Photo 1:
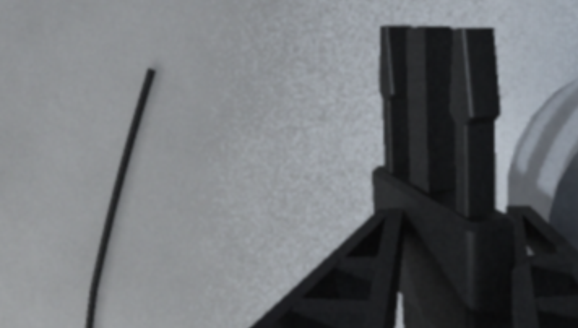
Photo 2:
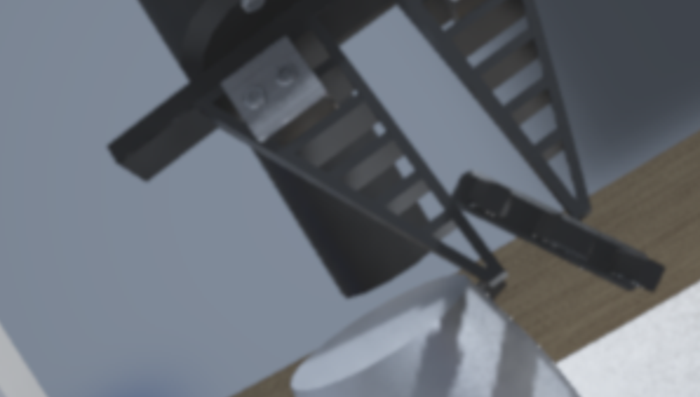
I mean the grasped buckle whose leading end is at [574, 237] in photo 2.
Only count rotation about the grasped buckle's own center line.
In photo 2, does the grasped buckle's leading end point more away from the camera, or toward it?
Toward

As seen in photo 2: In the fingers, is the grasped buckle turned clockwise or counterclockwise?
Counterclockwise

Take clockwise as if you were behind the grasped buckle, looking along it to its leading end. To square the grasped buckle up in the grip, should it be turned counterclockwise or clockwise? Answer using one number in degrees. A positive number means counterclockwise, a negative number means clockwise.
28
